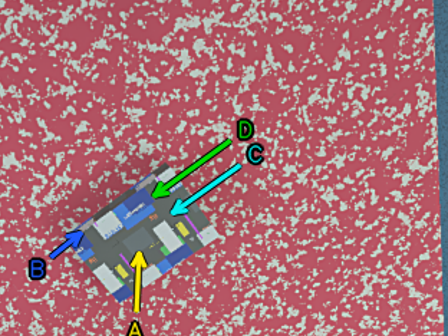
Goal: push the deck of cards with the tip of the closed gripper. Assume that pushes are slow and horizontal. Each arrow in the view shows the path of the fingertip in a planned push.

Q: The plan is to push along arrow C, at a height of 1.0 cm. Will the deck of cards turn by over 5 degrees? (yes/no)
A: no
